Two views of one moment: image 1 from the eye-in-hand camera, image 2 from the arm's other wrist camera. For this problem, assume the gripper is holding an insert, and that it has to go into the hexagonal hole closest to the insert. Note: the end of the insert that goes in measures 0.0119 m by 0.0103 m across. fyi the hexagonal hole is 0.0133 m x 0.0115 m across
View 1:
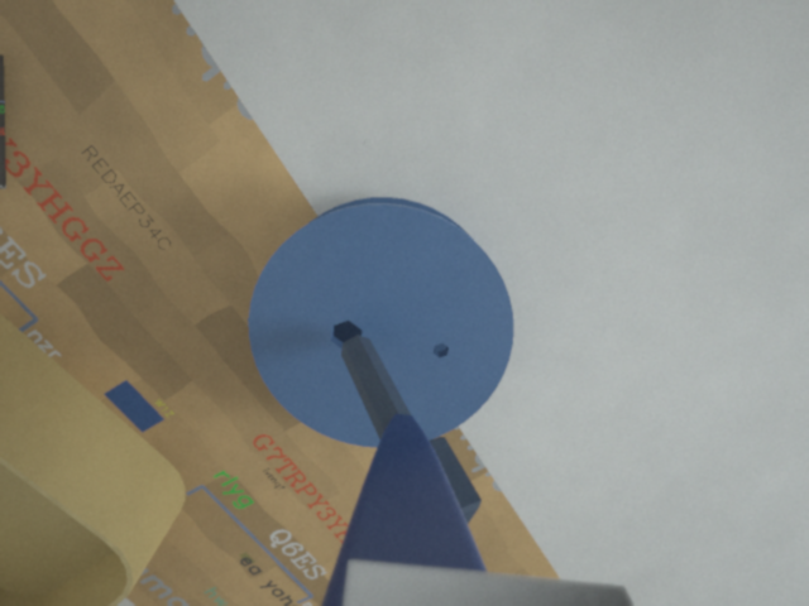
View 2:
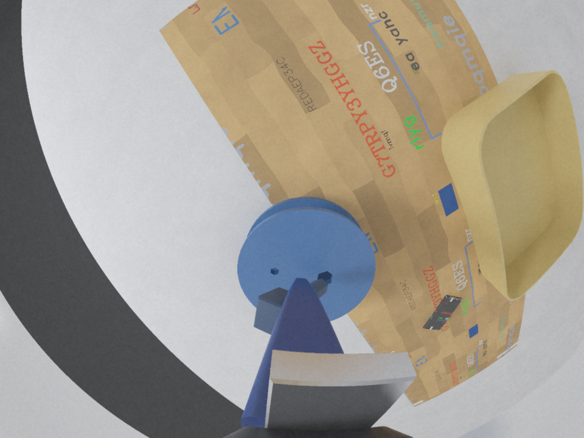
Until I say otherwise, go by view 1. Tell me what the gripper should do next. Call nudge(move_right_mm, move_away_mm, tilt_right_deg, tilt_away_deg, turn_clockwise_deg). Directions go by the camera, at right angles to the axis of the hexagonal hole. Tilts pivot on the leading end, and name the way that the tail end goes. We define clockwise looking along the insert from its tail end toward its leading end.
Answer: nudge(-4.3, 1.2, -29, -16, 2)
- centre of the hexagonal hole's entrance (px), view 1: (346, 335)
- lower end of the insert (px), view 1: (355, 346)
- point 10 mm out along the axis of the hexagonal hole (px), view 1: (343, 346)
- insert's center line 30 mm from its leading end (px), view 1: (387, 411)
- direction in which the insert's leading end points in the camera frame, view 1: [-0.41, -0.63, 0.66]
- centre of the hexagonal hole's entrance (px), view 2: (325, 278)
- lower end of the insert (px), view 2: (320, 286)
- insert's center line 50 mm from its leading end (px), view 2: (288, 307)
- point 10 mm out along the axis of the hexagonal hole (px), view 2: (326, 286)
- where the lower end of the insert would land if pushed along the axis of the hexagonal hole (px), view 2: (319, 278)
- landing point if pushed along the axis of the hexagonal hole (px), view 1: (357, 335)
